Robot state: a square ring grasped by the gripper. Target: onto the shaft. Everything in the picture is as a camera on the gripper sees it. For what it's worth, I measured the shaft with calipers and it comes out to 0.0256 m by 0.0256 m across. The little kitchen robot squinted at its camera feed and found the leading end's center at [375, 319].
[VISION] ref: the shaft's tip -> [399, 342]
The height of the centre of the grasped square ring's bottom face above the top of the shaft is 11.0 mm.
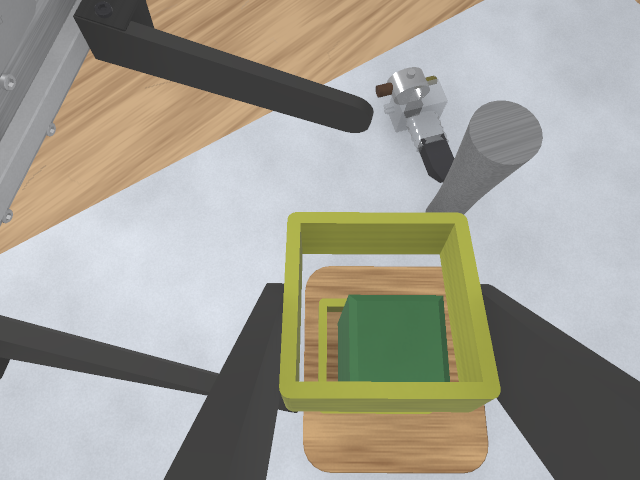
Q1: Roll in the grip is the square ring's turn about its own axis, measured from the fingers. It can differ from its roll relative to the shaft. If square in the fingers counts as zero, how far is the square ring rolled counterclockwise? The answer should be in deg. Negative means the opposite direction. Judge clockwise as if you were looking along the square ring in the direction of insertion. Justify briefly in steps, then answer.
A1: Across its leading end, its midline runs from [288, 319] to [462, 320]
Square in the fingers, that would run from [288, 319] to [462, 320]
So it's rolled about 0°
So: 0

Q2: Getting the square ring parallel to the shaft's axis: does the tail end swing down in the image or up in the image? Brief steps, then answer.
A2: Leading end at [375, 319]
10 mm back along its center line: [380, 303]
If it were straight, that would be at [381, 313]
The difference has a component of 10.2 px up in the image
At about 4.65 px/mm, that's 10.2 / 4.65 = 2.2 mm
Its tail end leans asin(2.2 / 10) = 13° that way, so its leading end points down in the image
So: down

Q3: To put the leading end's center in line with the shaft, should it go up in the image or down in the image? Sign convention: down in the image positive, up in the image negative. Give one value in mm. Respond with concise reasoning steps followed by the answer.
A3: Leading end at [375, 319], shaft at [399, 342]
Gap along the axis ≈ 11.0 mm
Pushed straight on, it lands at [369, 325]
Its miss has a component of 17.7 px up in the image
Scale that way ≈ 3.95 px/mm
Offset = 17.7 / 3.95 = 4.5 mm
So: 4.5

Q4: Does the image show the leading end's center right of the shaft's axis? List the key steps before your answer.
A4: Leading end at [375, 319], shaft at [399, 342]
Gap along the axis ≈ 11.0 mm
Pushed straight on, it lands at [369, 325]
Its miss has a component of 29.1 px left
Scale that way ≈ 3.87 px/mm
Offset = 29.1 / 3.87 = 7.5 mm
So: no

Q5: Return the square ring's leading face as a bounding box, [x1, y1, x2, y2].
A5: [284, 243, 477, 412]

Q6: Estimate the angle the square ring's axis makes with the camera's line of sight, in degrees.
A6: 21°

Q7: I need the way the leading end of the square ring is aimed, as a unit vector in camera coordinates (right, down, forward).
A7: [0.00, 0.50, 0.86]

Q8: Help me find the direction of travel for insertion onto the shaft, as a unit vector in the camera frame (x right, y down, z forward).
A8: [-0.01, 0.30, 0.95]

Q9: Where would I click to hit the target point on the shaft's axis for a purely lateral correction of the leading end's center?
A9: [408, 339]

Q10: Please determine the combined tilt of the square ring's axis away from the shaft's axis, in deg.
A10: 13°
